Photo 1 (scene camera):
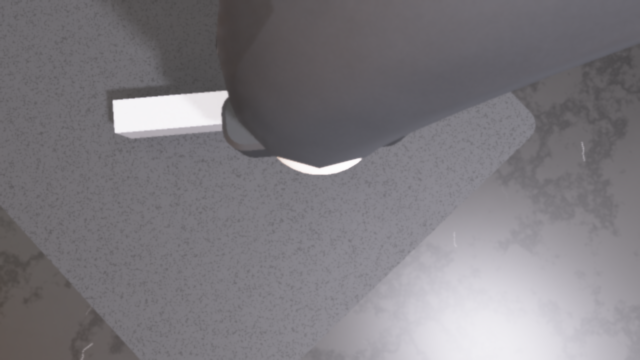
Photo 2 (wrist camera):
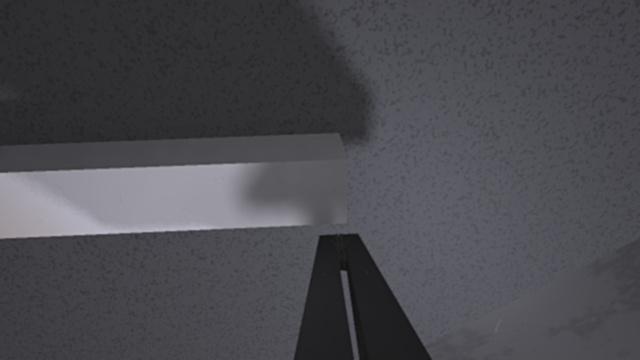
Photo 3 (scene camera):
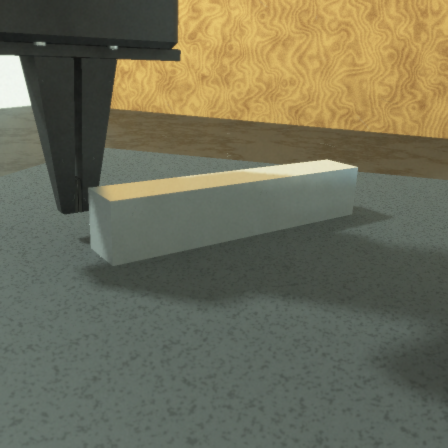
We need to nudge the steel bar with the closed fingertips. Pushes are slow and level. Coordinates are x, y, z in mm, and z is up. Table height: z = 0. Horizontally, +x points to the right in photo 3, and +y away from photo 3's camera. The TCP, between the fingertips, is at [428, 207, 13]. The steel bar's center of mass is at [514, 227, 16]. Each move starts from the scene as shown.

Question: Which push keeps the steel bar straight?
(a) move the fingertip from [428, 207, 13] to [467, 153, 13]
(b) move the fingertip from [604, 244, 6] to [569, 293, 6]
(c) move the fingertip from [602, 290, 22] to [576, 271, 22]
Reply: (c)

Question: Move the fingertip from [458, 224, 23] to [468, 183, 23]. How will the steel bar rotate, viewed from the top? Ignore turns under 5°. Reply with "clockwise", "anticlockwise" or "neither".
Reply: anticlockwise

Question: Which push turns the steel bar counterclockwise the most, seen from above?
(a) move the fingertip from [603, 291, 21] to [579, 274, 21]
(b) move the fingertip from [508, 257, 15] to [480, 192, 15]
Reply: (b)

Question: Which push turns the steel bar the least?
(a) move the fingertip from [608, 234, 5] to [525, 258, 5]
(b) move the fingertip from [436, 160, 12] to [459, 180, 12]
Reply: (b)

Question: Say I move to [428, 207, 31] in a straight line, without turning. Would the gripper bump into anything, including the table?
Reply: No

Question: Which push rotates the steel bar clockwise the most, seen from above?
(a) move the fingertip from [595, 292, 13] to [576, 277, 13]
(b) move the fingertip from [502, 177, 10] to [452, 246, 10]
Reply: (b)

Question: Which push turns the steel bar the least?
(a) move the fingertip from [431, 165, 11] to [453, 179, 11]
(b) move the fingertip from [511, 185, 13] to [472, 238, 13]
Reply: (a)

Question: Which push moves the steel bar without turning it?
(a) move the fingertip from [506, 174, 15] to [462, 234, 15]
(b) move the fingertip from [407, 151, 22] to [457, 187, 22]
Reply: (b)

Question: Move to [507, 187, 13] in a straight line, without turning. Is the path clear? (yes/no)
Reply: no

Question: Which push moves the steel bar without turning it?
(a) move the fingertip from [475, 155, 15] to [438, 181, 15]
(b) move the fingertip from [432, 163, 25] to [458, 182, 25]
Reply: (b)
